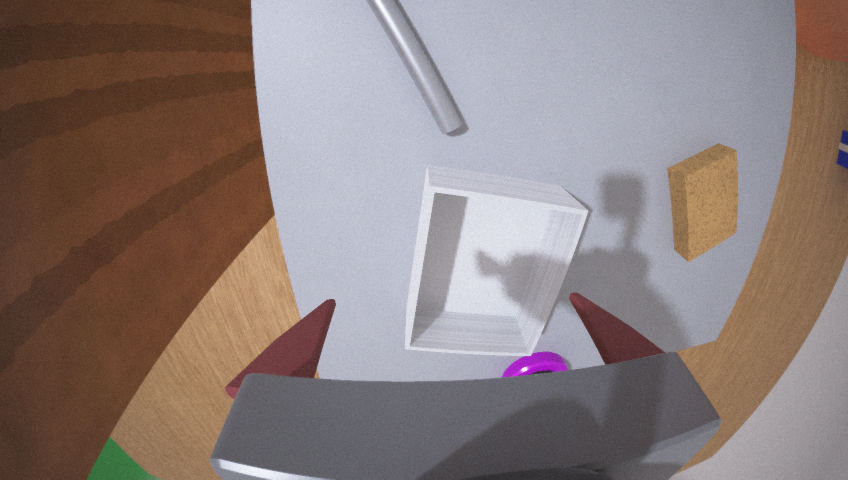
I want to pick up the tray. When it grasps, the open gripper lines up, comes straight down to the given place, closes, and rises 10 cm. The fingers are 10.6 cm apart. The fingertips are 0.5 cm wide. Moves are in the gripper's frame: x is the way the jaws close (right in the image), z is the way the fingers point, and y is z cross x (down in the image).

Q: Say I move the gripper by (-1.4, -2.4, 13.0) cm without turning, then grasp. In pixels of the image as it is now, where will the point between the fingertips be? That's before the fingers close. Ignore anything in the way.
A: (421, 168)

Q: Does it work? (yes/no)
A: no

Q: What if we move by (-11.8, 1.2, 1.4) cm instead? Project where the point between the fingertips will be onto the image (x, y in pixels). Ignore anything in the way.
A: (231, 300)

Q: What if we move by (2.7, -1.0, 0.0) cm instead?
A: (519, 280)

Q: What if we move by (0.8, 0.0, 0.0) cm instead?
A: (474, 301)

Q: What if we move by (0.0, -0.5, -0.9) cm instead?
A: (459, 305)

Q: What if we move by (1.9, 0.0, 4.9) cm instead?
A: (480, 247)

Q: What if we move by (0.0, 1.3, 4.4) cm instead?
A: (448, 272)

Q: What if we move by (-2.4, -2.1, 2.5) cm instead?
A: (401, 233)

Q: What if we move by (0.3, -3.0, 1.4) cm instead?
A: (464, 225)
